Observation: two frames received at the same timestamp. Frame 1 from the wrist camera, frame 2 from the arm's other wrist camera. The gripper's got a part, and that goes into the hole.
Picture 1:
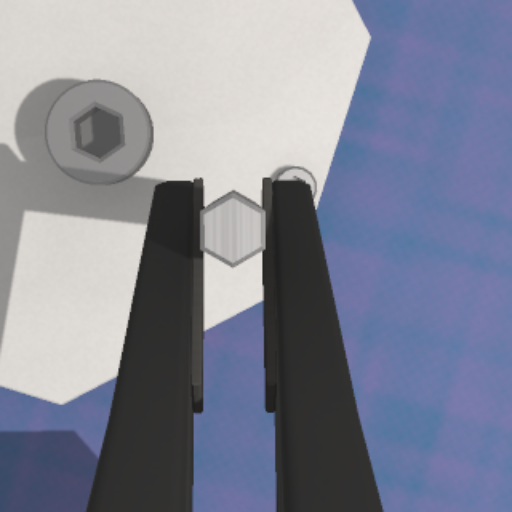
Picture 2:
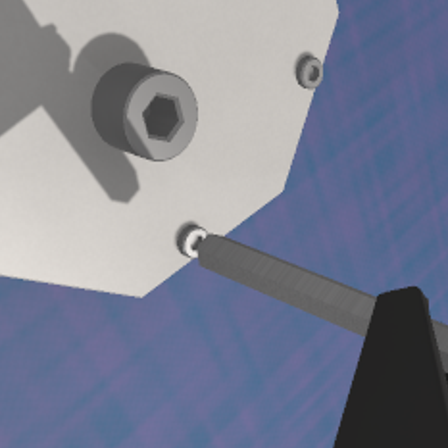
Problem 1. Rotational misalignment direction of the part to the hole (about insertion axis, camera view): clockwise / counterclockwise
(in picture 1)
clockwise

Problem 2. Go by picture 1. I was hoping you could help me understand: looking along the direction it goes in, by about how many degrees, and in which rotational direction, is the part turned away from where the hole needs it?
5° clockwise

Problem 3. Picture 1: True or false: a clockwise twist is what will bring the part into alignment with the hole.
False

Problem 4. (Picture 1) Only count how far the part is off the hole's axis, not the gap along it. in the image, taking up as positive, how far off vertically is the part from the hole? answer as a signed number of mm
-11.5 mm

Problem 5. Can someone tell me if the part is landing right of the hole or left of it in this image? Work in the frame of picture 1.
It's landing right of it.

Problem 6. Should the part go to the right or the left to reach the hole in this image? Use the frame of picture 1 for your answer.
The left

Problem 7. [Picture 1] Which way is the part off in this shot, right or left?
It's off to the right.
